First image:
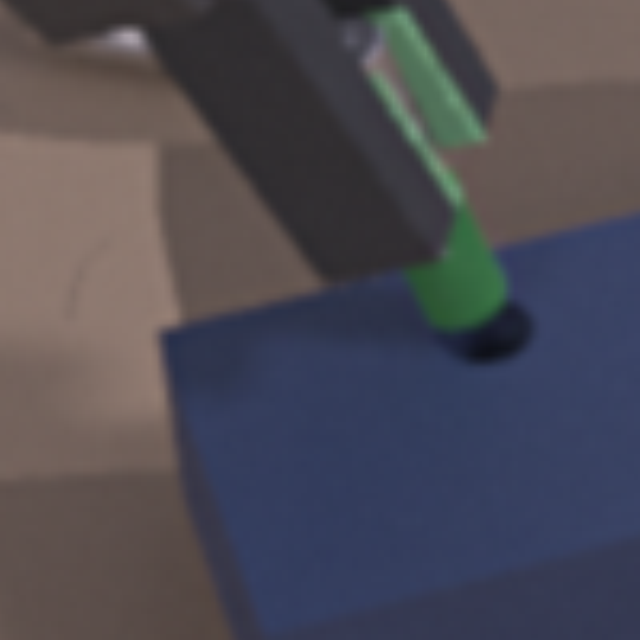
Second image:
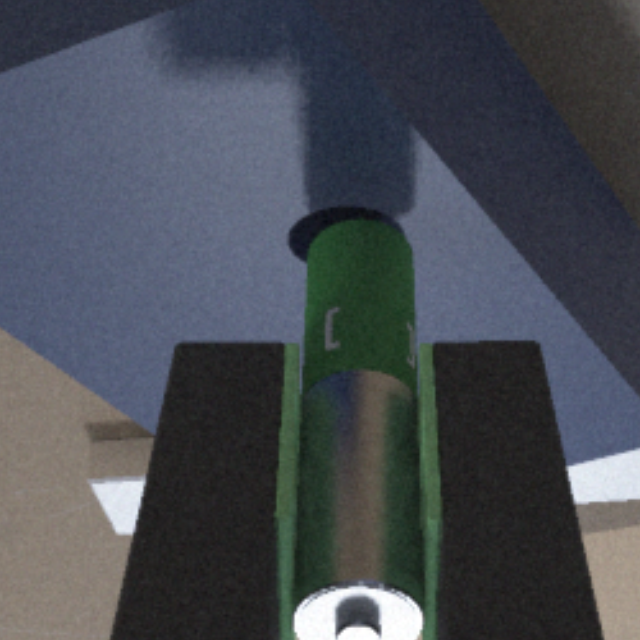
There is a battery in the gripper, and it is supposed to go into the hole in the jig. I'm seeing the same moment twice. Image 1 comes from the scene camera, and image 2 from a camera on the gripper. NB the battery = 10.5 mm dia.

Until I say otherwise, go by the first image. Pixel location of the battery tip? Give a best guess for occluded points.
(466, 300)
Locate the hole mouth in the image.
(486, 330)
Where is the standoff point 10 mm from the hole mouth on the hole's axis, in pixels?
(480, 274)
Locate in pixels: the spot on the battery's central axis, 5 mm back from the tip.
(453, 272)
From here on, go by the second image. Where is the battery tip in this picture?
(360, 257)
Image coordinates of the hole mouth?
(346, 240)
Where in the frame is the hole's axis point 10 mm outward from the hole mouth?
(347, 324)
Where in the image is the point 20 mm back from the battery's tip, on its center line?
(359, 404)
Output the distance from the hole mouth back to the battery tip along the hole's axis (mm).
4
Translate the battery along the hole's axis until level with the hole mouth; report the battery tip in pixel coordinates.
(360, 226)
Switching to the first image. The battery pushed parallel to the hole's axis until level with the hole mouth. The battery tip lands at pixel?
(469, 321)
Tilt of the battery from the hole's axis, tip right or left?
right
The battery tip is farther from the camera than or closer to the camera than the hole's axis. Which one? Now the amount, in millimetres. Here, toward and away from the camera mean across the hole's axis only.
2 mm farther
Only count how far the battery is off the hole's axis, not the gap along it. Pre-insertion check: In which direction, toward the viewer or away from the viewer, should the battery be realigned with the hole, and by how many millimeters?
Toward the viewer, 2 mm
